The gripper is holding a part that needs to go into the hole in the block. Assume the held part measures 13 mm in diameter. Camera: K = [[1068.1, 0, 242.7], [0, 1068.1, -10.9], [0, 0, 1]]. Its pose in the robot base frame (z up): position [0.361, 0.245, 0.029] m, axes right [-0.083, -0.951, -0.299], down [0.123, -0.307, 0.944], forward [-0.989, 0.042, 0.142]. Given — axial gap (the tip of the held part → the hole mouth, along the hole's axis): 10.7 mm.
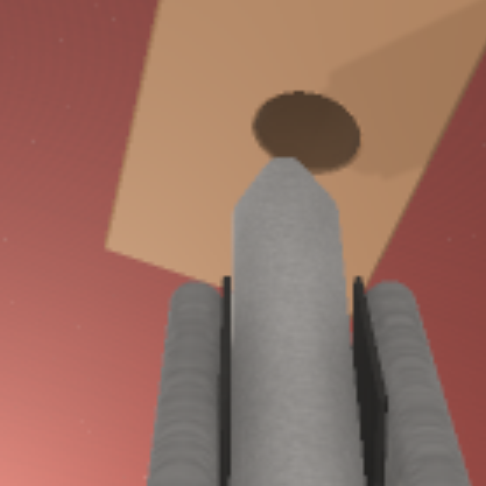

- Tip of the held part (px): [283, 171]
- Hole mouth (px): [307, 133]
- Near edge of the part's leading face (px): [287, 156]
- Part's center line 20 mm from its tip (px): [289, 299]
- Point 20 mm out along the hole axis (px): [278, 246]
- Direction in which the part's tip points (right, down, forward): [0.00, -0.58, 0.82]
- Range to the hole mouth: 14.8 cm
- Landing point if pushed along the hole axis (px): [299, 114]
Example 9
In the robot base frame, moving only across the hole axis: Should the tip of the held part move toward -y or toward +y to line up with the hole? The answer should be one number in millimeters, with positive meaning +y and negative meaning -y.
-2.0
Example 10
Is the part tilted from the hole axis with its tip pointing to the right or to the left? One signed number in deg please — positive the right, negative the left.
-13
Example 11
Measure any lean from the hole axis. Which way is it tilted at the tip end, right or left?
left
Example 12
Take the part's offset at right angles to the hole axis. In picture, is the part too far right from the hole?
No
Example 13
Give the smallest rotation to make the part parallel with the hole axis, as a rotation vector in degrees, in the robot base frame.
[-6, -5, 11]
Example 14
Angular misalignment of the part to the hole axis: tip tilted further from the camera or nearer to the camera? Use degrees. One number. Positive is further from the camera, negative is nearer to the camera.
4
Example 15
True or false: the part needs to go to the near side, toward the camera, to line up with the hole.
False
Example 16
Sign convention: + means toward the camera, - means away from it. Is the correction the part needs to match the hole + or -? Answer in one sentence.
The correction is -.
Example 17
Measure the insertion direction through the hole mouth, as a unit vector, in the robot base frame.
[-0.86, 0.00, -0.51]
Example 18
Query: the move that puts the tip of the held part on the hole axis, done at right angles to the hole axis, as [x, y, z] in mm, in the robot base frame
[-1.5, -2.0, 2.6]
